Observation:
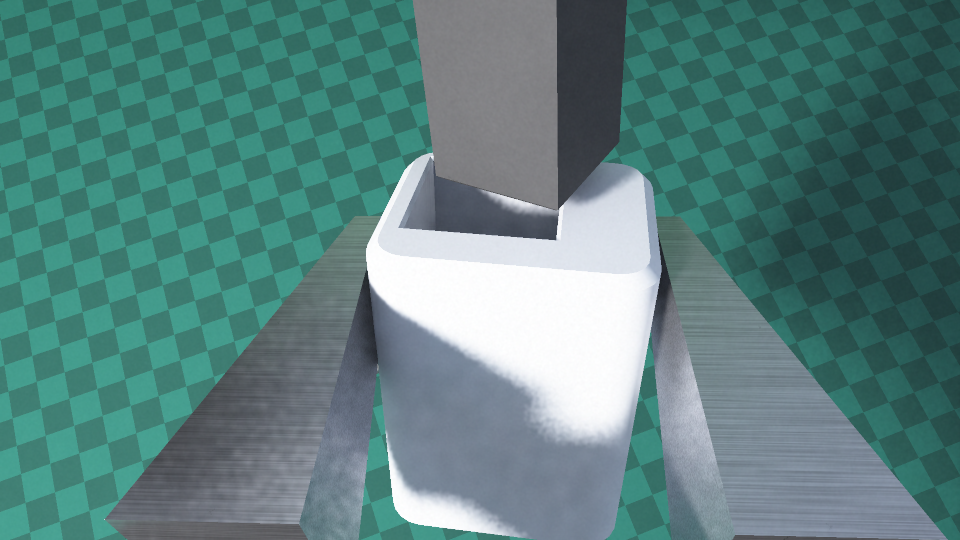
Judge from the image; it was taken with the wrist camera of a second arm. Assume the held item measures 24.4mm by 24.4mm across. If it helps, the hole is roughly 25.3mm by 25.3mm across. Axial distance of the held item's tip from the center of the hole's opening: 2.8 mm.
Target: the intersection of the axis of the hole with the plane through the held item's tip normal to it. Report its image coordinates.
(489, 180)

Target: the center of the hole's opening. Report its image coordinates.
(489, 194)

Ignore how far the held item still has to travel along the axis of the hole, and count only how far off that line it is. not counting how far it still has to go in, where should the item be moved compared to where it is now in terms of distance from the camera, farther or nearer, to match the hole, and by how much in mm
nearer, 7 mm

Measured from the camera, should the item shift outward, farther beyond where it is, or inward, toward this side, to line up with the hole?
Inward

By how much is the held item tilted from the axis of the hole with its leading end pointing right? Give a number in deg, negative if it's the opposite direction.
4

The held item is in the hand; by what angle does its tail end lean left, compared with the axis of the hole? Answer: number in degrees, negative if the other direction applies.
4

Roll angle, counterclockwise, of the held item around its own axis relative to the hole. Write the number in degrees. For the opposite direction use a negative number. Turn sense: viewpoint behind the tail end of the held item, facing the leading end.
-24

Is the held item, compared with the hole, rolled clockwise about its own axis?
yes

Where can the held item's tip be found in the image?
(529, 163)

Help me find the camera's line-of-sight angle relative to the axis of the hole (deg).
61

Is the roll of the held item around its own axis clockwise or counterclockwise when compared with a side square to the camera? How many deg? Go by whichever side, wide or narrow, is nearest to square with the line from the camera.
30° clockwise

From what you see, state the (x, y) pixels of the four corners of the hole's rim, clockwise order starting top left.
(433, 157), (563, 166), (556, 238), (403, 226)

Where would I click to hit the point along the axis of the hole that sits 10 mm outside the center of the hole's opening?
(489, 142)

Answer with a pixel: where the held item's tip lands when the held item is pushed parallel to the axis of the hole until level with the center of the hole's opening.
(528, 176)

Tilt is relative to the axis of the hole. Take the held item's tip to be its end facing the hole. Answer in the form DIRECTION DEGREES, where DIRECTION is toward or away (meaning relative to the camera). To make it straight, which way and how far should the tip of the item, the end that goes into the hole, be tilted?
toward 4

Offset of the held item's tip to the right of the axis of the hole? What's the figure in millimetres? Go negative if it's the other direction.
7
